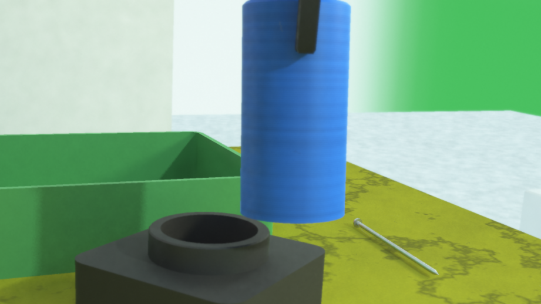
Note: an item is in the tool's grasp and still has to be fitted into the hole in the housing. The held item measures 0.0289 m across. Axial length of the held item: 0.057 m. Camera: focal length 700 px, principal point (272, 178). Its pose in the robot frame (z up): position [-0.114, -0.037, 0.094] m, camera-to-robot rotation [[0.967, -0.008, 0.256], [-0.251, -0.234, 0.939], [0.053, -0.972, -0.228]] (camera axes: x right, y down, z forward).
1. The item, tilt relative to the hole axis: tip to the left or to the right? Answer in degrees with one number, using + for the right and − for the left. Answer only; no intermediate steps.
2
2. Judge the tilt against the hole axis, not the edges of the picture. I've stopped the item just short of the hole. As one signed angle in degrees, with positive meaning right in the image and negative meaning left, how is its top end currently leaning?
-2°
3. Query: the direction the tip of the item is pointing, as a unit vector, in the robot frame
[0.02, -0.09, -1.00]
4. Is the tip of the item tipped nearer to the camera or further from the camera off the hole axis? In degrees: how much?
5° nearer
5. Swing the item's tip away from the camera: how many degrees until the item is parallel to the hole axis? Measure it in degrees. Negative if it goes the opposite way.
5
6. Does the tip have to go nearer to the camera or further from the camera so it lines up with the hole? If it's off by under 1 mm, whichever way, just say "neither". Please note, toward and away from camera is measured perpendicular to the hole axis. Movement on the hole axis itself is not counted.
further
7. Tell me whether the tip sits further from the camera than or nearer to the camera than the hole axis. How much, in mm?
15 mm nearer
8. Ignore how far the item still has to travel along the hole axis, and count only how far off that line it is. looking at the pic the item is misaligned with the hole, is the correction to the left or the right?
to the left
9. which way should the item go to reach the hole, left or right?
left
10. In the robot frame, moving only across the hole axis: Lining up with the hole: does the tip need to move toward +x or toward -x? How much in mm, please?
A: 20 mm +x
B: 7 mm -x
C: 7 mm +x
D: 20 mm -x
D
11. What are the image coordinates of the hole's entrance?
(209, 228)
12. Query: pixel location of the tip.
(292, 212)
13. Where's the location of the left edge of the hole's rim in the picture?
(160, 226)
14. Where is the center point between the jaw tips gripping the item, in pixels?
(295, 46)
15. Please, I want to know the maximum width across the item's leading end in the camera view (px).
104
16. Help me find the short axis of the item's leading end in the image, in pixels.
20
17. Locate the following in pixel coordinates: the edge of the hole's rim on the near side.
(206, 243)
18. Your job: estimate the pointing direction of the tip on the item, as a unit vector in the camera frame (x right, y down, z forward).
[-0.02, 0.99, 0.15]
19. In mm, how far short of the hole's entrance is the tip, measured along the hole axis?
10 mm
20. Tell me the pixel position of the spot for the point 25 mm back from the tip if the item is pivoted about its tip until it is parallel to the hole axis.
(297, 123)
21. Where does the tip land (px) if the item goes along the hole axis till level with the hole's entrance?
(290, 247)
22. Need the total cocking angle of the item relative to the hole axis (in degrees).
5
